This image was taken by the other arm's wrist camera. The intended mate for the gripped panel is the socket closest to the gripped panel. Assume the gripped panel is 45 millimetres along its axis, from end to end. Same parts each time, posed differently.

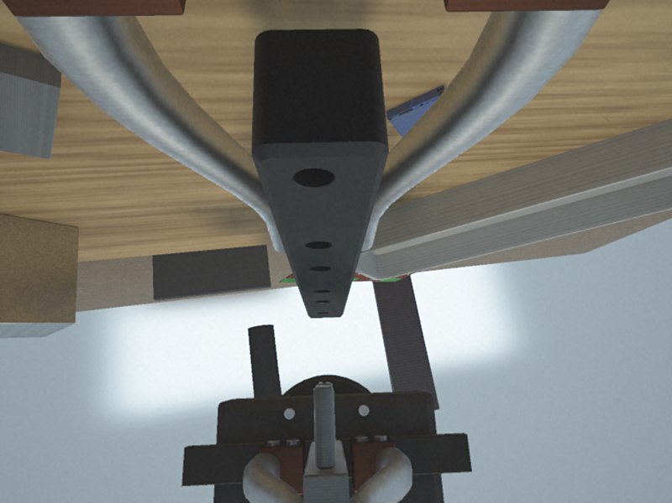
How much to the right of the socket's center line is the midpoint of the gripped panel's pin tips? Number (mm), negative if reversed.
0
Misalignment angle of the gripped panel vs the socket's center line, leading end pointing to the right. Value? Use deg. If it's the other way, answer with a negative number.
0
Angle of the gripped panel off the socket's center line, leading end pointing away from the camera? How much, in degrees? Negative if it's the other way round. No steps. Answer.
0
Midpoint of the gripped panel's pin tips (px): (324, 384)
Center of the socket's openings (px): (321, 281)

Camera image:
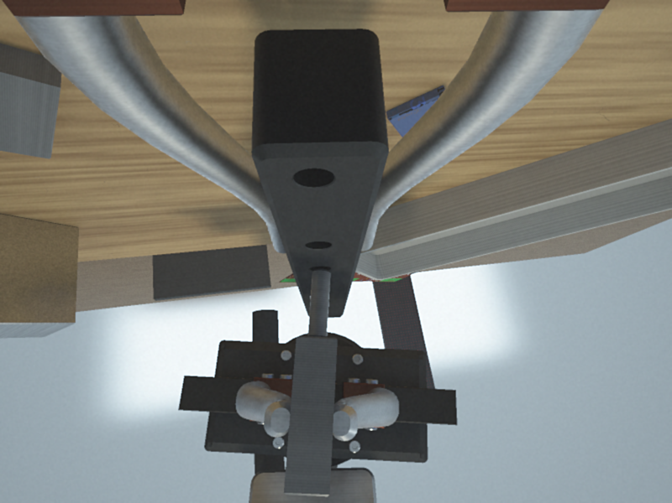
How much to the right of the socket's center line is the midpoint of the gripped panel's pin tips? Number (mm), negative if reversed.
0
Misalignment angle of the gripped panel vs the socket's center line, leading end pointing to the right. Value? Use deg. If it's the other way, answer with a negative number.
5
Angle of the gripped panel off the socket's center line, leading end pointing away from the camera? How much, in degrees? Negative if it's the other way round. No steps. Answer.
1
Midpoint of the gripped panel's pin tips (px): (321, 283)
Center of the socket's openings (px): (321, 281)

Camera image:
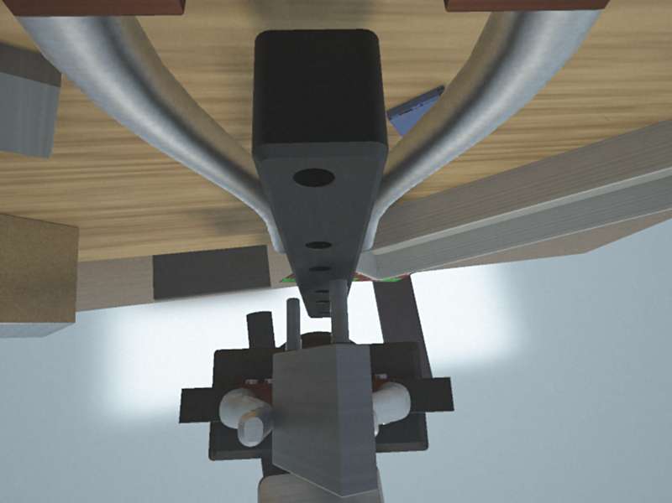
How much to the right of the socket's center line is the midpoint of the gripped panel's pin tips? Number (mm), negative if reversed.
-2
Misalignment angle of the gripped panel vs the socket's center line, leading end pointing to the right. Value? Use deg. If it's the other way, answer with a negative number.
0
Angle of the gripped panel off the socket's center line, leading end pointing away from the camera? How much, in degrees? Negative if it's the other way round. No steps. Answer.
0
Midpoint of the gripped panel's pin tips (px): (313, 289)
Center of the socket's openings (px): (321, 281)

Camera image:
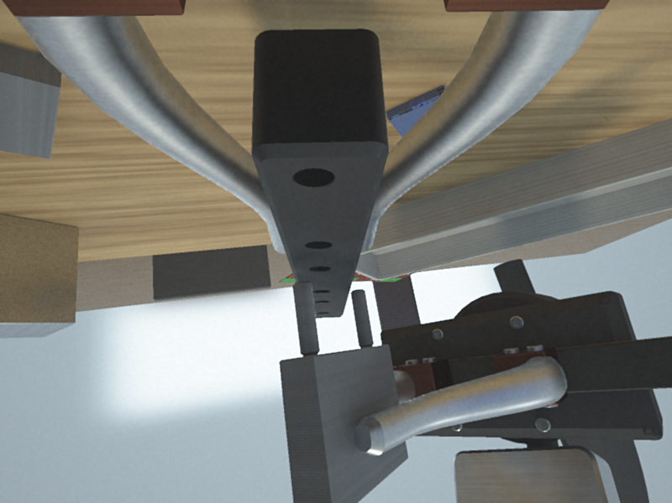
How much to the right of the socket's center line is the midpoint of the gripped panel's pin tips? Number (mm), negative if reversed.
3
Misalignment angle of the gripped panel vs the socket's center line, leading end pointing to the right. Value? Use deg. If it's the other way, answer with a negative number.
-6
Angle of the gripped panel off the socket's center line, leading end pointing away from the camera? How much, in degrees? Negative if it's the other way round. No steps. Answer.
-3
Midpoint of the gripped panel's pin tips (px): (332, 286)
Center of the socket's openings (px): (321, 281)

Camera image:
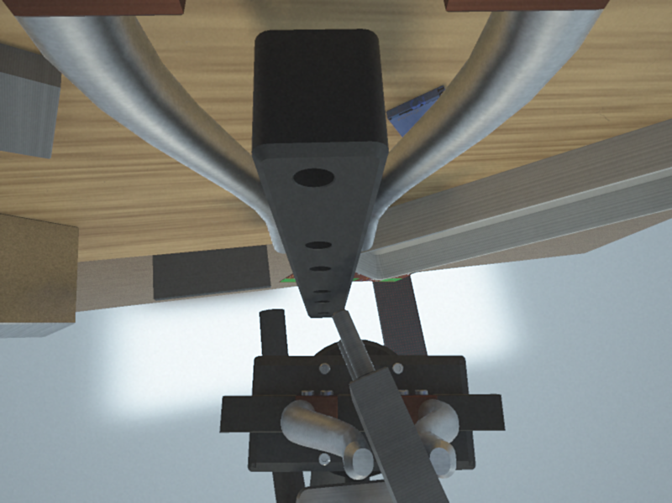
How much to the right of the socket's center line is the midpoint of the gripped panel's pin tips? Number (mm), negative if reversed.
5
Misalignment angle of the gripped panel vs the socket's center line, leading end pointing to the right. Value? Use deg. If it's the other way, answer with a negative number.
-20
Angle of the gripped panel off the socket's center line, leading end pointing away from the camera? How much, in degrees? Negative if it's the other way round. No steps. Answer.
9
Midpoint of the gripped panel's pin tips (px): (341, 326)
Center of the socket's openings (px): (321, 281)
